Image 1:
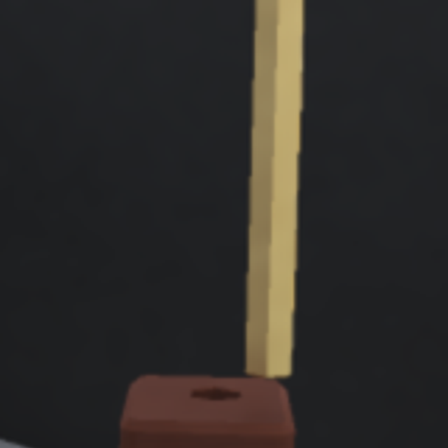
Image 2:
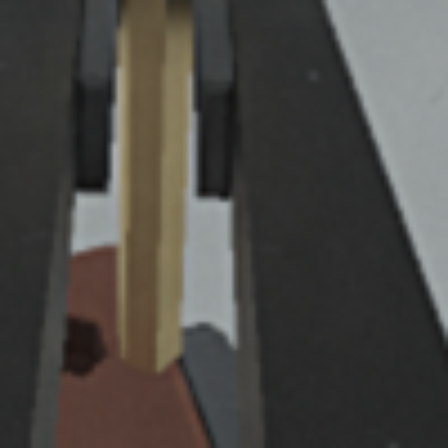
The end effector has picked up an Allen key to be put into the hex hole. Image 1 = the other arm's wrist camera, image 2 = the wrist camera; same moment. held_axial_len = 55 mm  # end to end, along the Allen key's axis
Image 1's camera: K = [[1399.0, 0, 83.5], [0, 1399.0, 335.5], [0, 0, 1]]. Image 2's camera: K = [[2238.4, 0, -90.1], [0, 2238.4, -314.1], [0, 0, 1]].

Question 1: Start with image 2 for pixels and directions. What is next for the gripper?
Twist the Allen key 6 degrees counterclockwise, as seen from its tail end. Shift the Allen key 5.9 mm left and 1.6 mm to the far side. Then slide it straight in.
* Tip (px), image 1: (268, 373)
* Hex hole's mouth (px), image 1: (215, 393)
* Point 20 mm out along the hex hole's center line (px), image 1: (220, 194)
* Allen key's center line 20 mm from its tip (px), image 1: (275, 167)
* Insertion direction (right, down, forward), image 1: [-0.01, 0.98, 0.19]
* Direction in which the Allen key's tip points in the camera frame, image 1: [-0.01, 0.98, 0.19]
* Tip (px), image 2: (149, 346)
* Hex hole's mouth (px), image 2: (72, 345)
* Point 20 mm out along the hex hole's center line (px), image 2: (69, 203)
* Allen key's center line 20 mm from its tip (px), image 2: (152, 201)
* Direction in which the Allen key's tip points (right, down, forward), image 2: [0.06, 0.71, 0.70]
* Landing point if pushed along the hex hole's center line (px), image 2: (149, 365)
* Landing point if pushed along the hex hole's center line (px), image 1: (267, 403)
